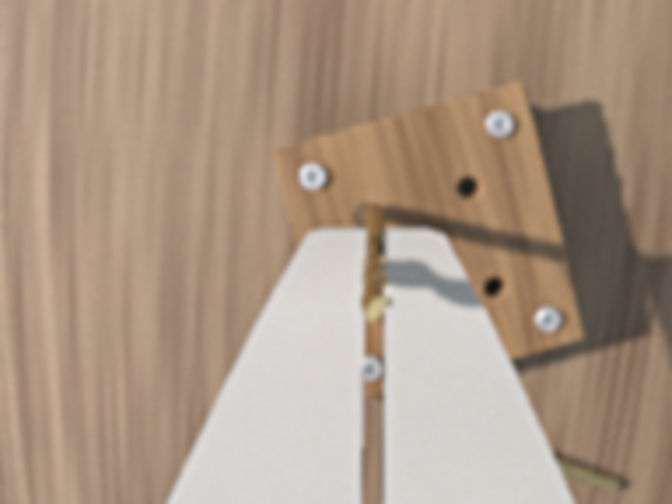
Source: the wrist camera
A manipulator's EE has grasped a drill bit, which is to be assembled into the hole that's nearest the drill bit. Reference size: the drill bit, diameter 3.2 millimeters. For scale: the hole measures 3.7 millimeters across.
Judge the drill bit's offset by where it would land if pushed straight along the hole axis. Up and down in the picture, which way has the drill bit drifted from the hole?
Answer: Up
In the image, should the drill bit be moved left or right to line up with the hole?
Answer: Left
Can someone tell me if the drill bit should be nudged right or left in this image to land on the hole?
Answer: It should be nudged left.
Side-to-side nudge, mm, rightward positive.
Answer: -1.3 mm
